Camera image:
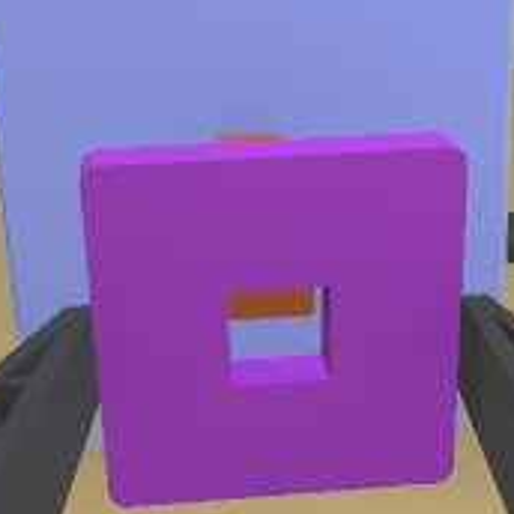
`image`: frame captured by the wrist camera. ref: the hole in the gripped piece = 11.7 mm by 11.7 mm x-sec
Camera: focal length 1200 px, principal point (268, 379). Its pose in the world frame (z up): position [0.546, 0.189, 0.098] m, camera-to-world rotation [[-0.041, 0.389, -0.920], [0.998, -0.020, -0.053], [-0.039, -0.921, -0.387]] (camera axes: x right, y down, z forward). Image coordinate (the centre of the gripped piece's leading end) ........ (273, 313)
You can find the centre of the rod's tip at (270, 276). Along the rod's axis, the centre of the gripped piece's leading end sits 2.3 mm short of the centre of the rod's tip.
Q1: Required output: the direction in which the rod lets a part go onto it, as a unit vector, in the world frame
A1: [-1.00, -0.10, 0.00]
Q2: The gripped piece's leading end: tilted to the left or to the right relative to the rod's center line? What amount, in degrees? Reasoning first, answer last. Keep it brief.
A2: Leading end at (273, 313)
10 mm back along its center line: (283, 346)
If it were straight, that would be at (278, 342)
The difference has a component of 4.0 px to the right
At about 8.86 px/mm, that's 4.0 / 8.86 = 0.5 mm
Its tail end leans asin(0.5 / 10) = 3° that way, so its leading end points to the left
Answer: 3° left
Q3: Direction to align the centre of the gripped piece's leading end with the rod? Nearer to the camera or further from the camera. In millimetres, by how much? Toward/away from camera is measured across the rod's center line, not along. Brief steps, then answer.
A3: Leading end at (273, 313), rod at (270, 276)
Gap along the axis ≈ 2.3 mm
Pushed straight on, it lands at (272, 306)
Its miss has a component of 30.0 px further from the camera
Scale that way ≈ 7.81 px/mm
Offset = 30.0 / 7.81 = 3.8 mm
Answer: 3.8 mm nearer
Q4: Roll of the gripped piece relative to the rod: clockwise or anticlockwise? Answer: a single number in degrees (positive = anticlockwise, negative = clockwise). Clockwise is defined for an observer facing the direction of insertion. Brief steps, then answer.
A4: Across its leading end, its midline runs from (96, 324) to (445, 301)
Matched to the rod, that would run from (96, 326) to (445, 300)
So it's rolled about 1° clockwise
Answer: -1
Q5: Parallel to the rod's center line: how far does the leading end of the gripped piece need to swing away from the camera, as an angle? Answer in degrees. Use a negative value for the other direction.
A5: +3
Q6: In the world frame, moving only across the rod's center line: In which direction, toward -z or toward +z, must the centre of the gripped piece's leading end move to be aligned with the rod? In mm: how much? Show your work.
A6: Move to the right ≈ 0.5 mm, along [-0.09, 0.99, 0.13]
Move further from the camera ≈ -3.8 mm, along [-0.01, 0.13, -0.99]
z: 0.5 × 0.13 + -3.8 × -0.99 = 3.8 mm
Answer: 3.8 mm +z
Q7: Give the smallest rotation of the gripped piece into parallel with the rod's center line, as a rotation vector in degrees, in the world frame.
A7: [0, -3, -3]
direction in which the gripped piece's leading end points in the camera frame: [-0.11, -0.43, 0.90]
